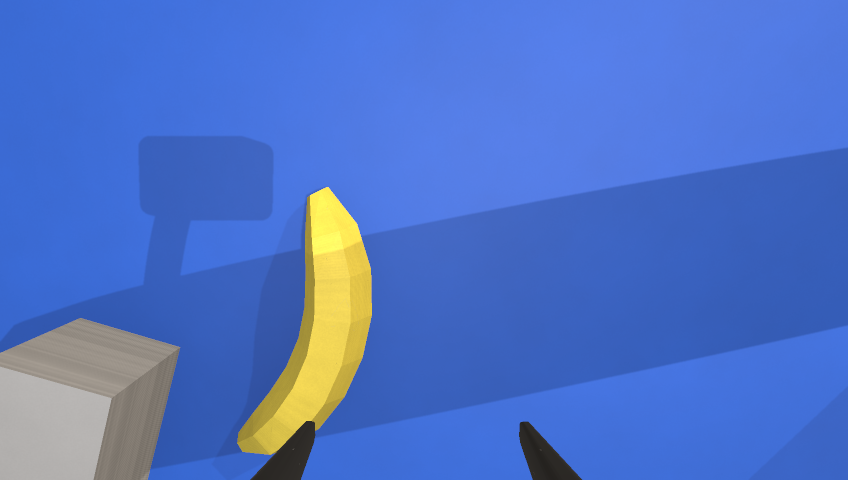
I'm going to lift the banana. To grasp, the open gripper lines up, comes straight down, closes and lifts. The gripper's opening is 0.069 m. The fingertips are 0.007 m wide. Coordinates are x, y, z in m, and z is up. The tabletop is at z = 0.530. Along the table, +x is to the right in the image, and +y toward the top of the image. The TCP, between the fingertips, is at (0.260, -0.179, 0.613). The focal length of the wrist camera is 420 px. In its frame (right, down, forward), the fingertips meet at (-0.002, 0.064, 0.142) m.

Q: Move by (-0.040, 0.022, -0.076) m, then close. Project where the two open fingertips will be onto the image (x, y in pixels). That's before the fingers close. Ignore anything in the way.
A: (270, 298) and (407, 299)

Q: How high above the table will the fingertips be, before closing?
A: 0.007 m

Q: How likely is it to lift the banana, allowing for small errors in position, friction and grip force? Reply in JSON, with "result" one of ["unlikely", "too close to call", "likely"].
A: {"result": "likely"}
